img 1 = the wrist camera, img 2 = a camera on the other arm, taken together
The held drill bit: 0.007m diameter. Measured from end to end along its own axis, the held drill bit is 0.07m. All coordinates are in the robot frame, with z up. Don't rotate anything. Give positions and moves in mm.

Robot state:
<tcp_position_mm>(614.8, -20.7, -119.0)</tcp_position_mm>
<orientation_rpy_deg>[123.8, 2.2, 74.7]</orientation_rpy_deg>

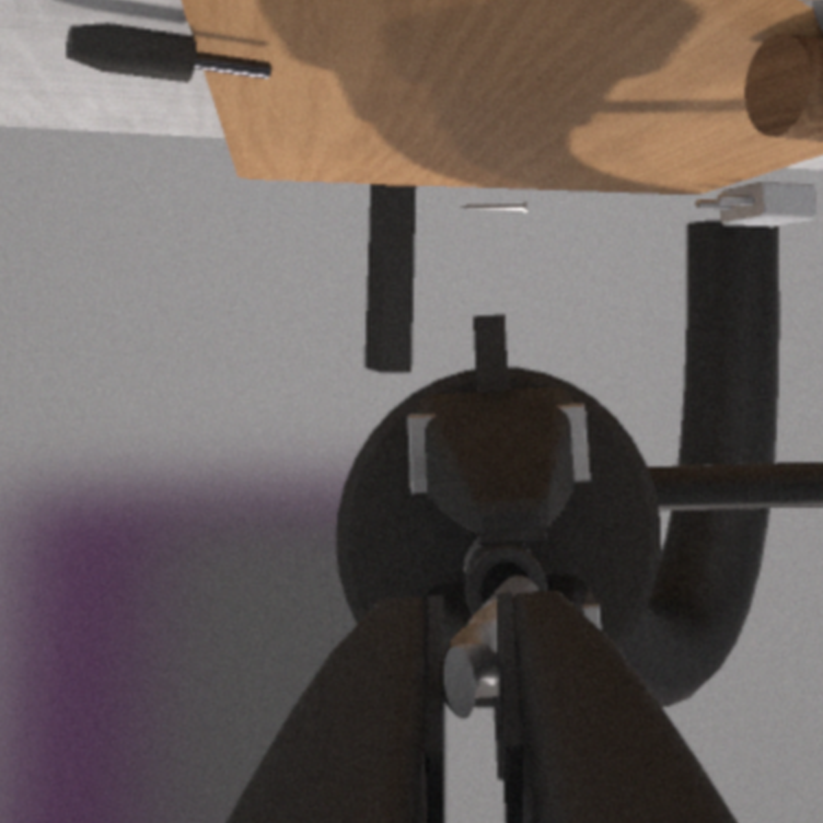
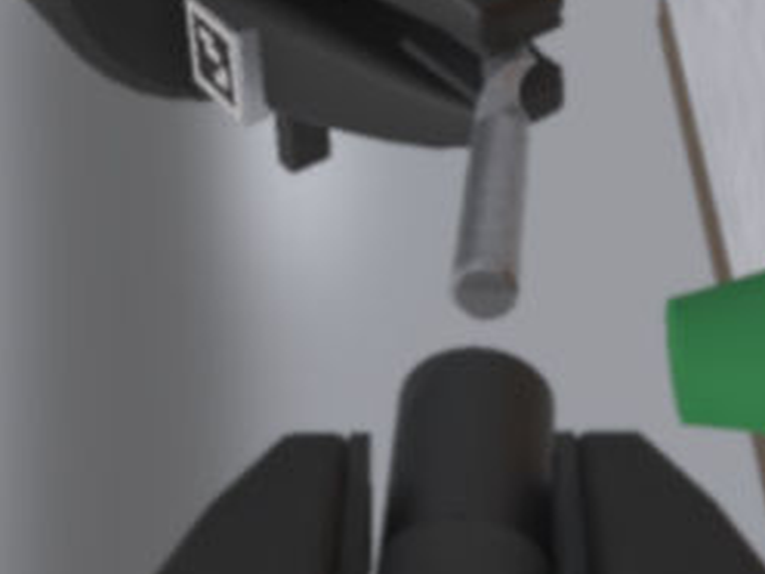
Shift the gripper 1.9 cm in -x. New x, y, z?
(595.8, -20.7, -119.0)
